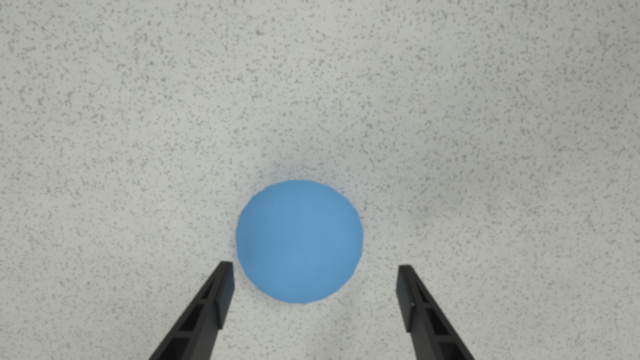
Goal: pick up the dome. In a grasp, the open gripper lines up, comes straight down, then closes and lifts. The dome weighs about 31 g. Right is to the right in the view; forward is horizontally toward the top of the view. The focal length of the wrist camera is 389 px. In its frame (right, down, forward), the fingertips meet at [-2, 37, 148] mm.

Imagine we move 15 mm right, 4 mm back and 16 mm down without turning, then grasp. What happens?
A finger hits the dome on the way in.

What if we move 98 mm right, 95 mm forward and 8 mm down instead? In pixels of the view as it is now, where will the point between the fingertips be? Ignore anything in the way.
[637, 2]

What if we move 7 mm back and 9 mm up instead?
[315, 308]
